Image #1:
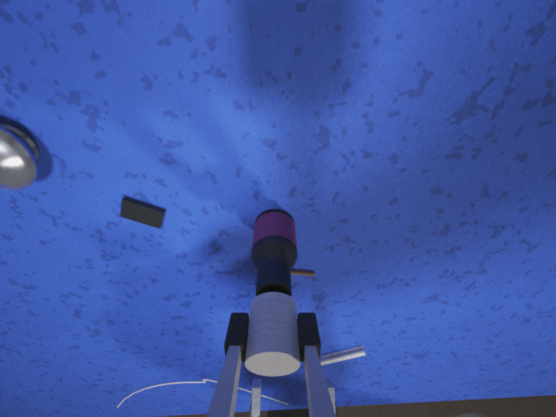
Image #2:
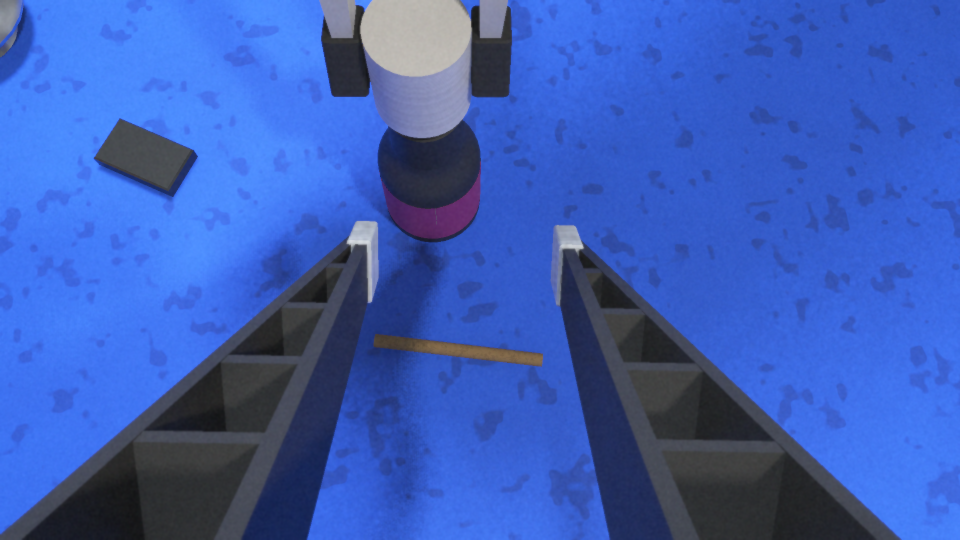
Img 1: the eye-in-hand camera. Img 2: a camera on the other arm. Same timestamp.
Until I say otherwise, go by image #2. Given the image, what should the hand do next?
It's lined up and straight, so guide it straight on.
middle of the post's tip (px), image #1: (273, 294)
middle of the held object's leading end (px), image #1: (273, 305)
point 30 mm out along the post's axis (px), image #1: (272, 348)
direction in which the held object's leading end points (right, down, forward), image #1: [0.00, -0.59, 0.81]
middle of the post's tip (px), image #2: (424, 106)
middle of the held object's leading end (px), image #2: (422, 94)
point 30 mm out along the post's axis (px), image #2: (417, 44)
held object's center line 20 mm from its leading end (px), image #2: (418, 53)
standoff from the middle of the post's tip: 0.67 cm
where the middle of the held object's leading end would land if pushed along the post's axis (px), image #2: (424, 107)
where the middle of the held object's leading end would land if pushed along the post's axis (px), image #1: (273, 295)
